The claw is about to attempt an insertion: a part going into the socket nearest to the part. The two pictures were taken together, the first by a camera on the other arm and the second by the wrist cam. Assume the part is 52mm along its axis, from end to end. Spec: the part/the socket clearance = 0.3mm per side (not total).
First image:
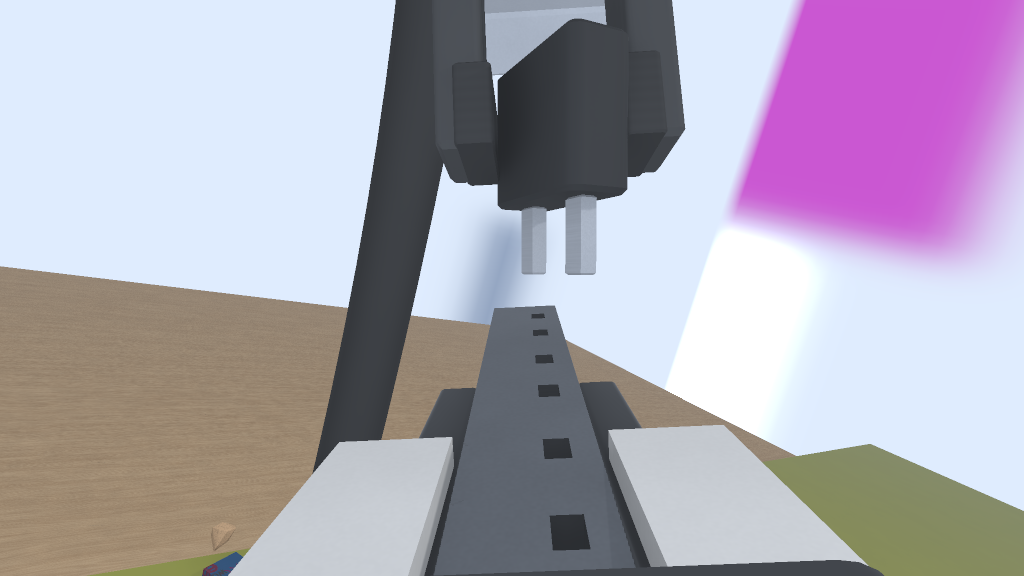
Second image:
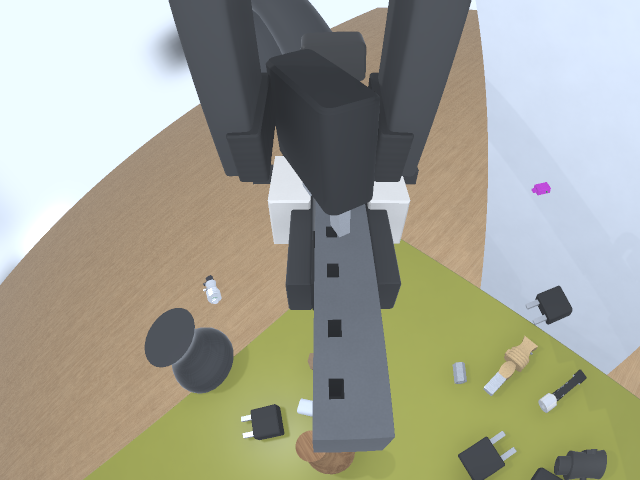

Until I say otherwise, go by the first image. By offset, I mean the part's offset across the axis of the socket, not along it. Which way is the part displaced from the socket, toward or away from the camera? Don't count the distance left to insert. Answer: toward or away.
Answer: away
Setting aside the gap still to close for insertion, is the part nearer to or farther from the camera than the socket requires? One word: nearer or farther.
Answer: farther
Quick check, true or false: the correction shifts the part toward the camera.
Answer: True
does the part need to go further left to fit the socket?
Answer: yes
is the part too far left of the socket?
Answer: no
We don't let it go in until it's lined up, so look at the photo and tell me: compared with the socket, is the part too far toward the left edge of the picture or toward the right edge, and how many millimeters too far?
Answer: Toward the right edge, 3.1 mm
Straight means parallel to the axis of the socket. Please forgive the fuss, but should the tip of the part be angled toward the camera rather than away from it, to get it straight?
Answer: No
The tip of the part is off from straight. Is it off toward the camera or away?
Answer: toward
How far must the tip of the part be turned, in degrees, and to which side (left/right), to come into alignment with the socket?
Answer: 3 degrees, right
